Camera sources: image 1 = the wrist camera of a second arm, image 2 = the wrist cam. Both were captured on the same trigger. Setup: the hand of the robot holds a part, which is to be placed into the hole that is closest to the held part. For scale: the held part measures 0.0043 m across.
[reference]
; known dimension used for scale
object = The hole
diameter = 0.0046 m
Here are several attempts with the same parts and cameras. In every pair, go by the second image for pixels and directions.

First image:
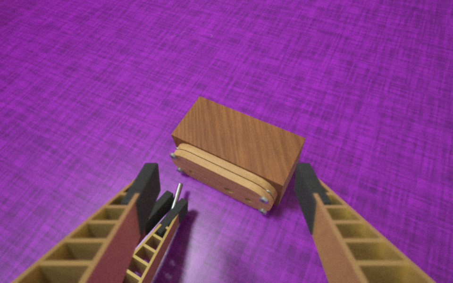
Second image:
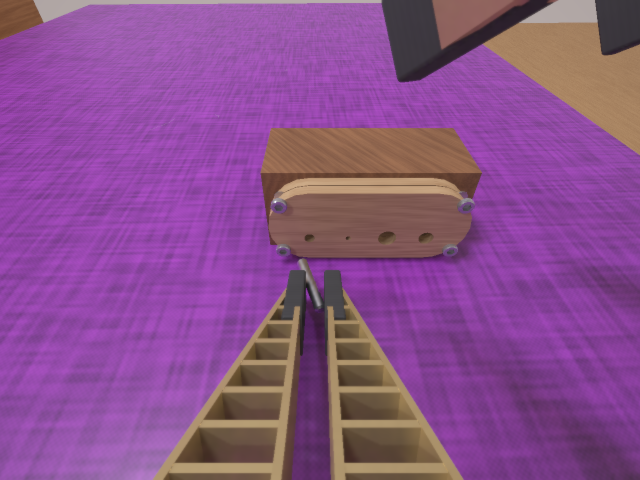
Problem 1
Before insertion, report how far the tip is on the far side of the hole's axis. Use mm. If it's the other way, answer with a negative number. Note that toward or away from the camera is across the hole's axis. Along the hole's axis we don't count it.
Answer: +2.7
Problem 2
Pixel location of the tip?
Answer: (301, 261)
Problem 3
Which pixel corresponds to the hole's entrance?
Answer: (309, 238)
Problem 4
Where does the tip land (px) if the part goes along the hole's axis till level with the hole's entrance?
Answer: (302, 242)

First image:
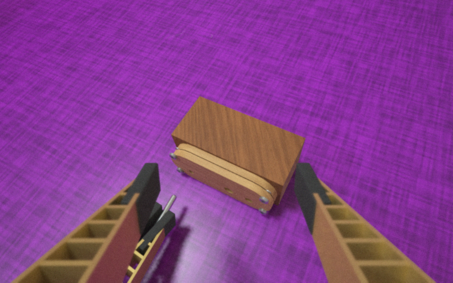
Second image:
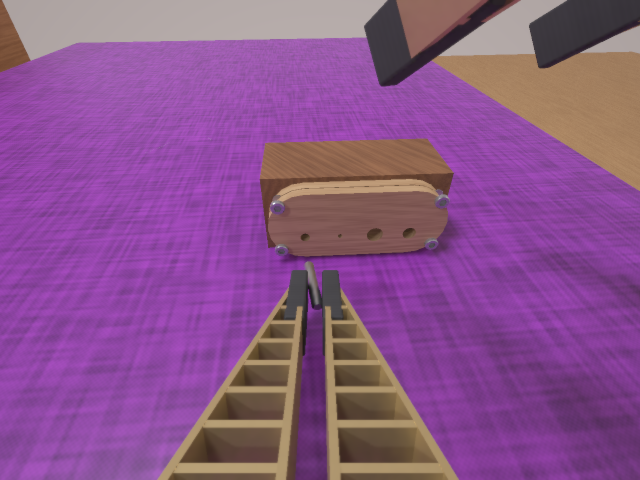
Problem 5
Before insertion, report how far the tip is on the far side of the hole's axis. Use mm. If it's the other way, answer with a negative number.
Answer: -3.5
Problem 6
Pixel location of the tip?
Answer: (308, 264)
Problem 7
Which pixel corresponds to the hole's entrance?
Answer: (305, 237)
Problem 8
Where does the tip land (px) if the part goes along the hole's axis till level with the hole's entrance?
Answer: (306, 231)

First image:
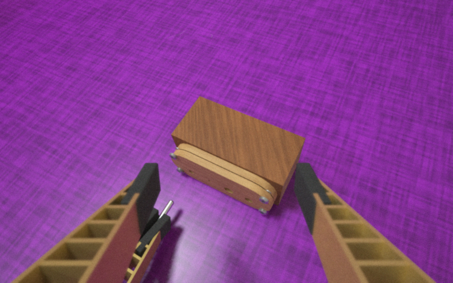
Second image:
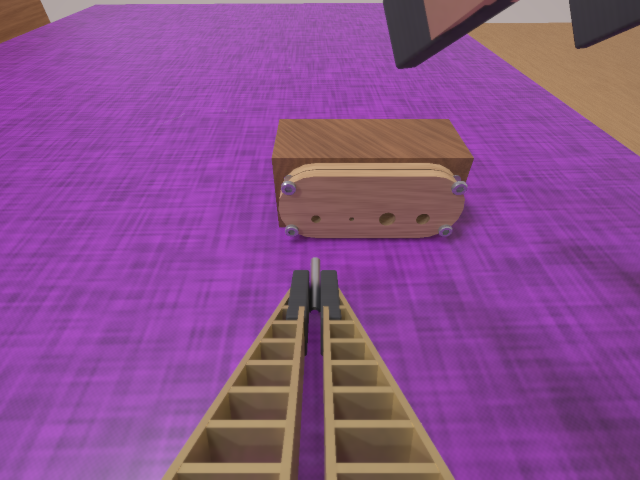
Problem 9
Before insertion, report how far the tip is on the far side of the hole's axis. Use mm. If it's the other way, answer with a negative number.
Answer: 0.0
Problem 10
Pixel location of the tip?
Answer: (315, 259)
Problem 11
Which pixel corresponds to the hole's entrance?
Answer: (315, 219)
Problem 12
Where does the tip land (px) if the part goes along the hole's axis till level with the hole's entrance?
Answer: (315, 219)

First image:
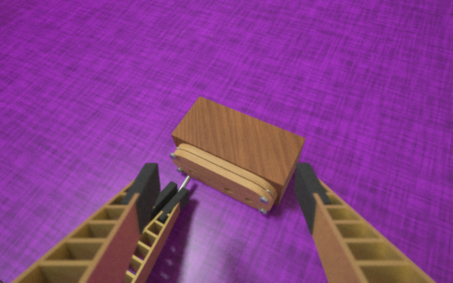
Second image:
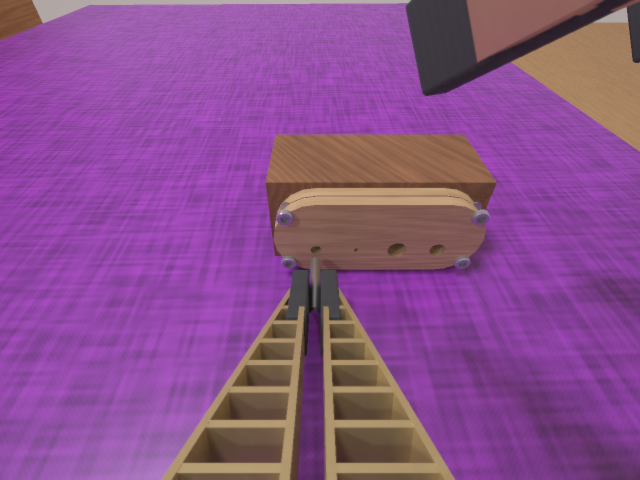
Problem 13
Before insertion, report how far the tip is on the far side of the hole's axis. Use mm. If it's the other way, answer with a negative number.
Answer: +2.7
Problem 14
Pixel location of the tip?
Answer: (315, 259)
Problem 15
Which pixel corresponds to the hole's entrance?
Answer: (316, 250)
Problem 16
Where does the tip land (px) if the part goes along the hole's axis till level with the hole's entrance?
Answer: (315, 254)

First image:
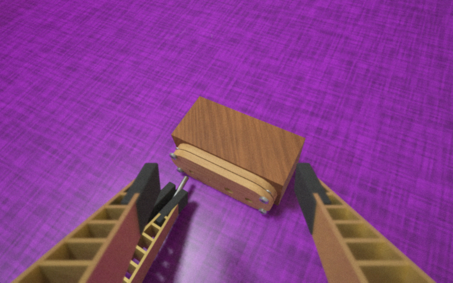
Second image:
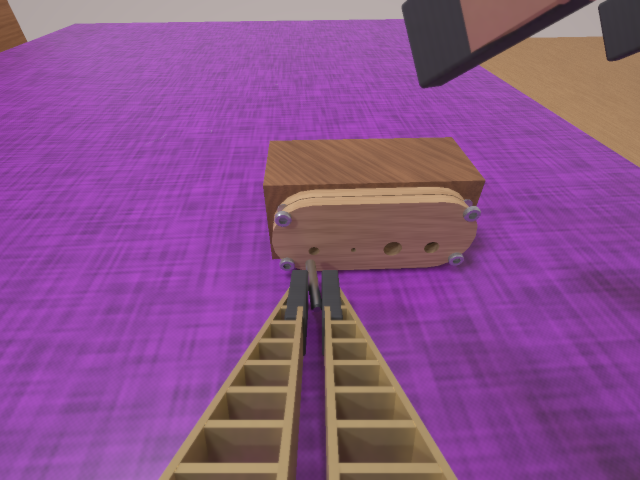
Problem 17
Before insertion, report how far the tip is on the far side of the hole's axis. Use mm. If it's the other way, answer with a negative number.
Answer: +2.2
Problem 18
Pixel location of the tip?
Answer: (310, 262)
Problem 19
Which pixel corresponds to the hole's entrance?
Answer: (313, 251)
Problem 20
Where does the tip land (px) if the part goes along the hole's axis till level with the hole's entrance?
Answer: (309, 255)
